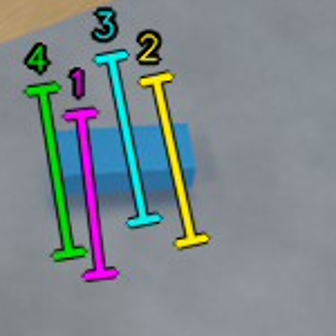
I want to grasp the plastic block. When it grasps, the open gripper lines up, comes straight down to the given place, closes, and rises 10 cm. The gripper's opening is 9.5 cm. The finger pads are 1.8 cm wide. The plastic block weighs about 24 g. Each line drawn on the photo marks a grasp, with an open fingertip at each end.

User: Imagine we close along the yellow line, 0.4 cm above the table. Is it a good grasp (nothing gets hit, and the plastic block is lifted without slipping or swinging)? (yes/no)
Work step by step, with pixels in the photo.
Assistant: Open fingertips: (156, 79) and (191, 240)
Way in: clear.
The fingers overlap it by 1.2 cm from their tips.
Width at the pads: 2.6 cm
Once gripped, the pads press on it head-on.
Weight: about 24 g
Center of mass: (120, 158), 2.7 cm horizontally from the middle of where it's gripped
The pads can hold that.
Answer: yes
